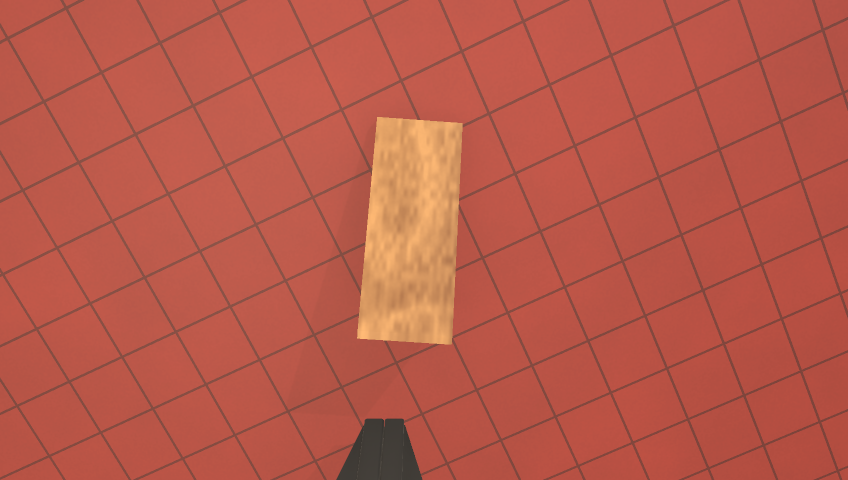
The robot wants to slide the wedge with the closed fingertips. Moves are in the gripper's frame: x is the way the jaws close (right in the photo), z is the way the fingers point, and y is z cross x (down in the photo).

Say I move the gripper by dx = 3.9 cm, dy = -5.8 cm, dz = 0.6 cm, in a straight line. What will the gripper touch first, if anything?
The wedge

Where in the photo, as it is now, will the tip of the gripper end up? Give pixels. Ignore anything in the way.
(536, 226)

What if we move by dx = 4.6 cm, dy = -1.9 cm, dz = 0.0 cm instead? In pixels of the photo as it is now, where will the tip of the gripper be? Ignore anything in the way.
(554, 373)
